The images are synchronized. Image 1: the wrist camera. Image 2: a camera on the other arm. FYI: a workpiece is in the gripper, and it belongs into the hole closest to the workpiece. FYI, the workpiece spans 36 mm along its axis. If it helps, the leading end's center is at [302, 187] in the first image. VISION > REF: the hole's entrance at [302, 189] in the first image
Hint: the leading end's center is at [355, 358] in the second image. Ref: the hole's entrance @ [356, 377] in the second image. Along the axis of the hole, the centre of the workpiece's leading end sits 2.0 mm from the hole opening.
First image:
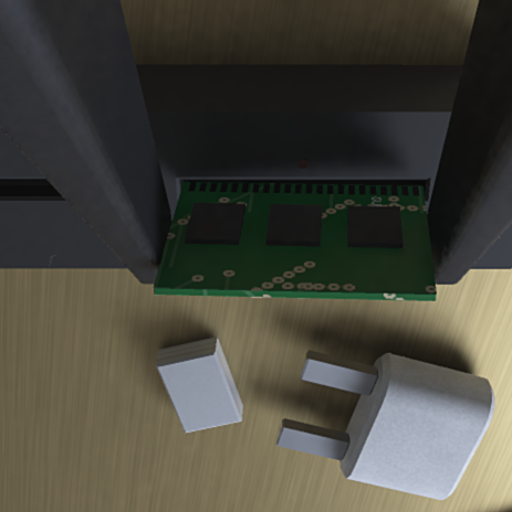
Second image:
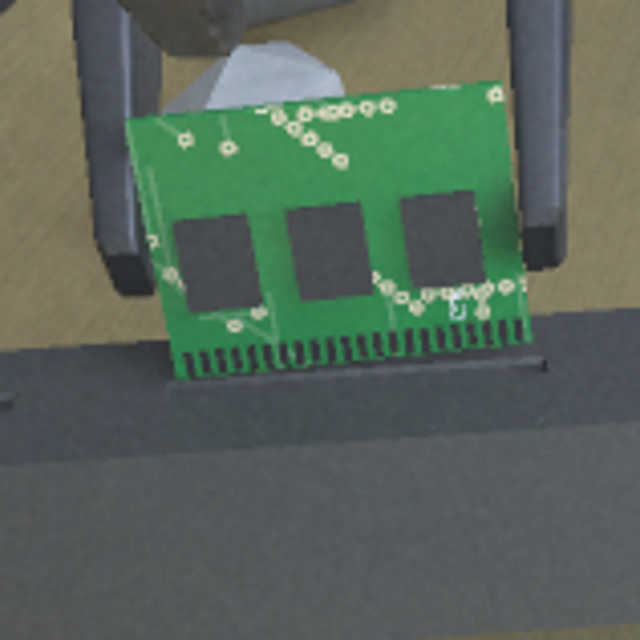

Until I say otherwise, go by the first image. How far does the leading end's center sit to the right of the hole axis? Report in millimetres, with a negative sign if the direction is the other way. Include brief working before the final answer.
Leading end at [302, 187], hole at [302, 189]
Gap along the axis ≈ 2.0 mm
Pushed straight in, it lands at [302, 182]
Its miss has a component of 0.1 px to the left
Scale that way ≈ 5.19 px/mm
Offset = 0.1 / 5.19 = 0.0 mm
Answer: 0.0
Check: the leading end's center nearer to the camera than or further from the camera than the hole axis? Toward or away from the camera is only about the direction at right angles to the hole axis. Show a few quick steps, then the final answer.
The first image: leading end at [302, 187], hole at [302, 189]
The second image: leading end at [355, 358], hole at [356, 377]
Let g be the gap along the axis, d the offset away from the first image's camera, and s the offset to the right in the first image
s ≈ 0.0 mm
In the first image it looks -0.4 mm out along the axis: 0.4 g + 0.92 d = -0.4
In the second image it looks 2.4 mm out along the axis: 0.89 g - 0.45 d - 0.03 s = 2.4
Solving: g = 2.0 mm, d = -1.3 mm
Answer: nearer
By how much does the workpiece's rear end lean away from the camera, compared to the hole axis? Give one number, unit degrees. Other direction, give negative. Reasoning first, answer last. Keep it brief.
If it were straight, the workpiece would be seen about 23° from end-on
It's seen about 28° from end-on
Its rear end leans 28 - 23 = 5° further from the camera, so its leading end points nearer to the camera
Answer: +5
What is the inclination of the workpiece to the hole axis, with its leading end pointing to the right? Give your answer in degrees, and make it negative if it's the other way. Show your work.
Leading end at [302, 187]
30 mm back along its center line: [296, 273]
If it were straight, that would be at [303, 261]
The difference has a component of 7.5 px to the left
At about 6.06 px/mm, that's 7.5 / 6.06 = 1.2 mm
Its rear end leans asin(1.2 / 30) = 2° that way, so its leading end points to the right
Answer: +2
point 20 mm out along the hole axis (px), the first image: [303, 235]
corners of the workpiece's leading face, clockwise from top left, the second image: [181, 373], [529, 337], [529, 343], [180, 380]
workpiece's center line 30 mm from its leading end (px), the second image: [320, 148]
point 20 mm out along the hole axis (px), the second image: [341, 234]
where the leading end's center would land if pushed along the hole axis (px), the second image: [356, 372]
